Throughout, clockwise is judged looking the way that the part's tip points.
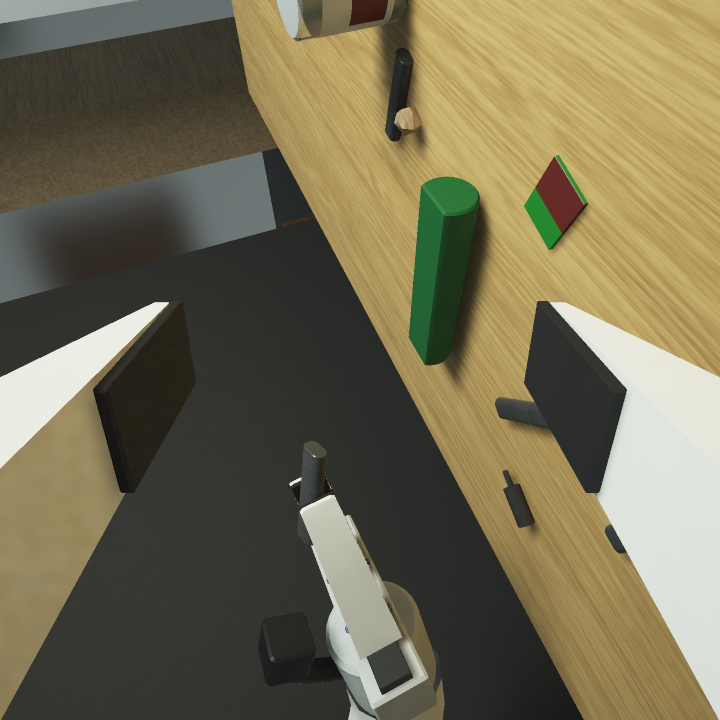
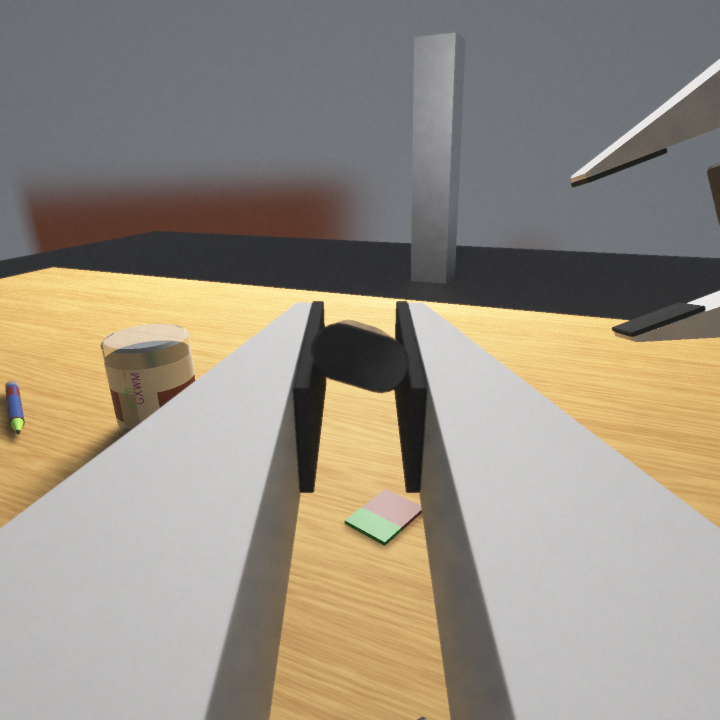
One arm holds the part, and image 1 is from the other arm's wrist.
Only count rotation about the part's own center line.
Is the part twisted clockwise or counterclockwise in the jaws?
clockwise
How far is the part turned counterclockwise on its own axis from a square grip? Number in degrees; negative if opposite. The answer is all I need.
-17
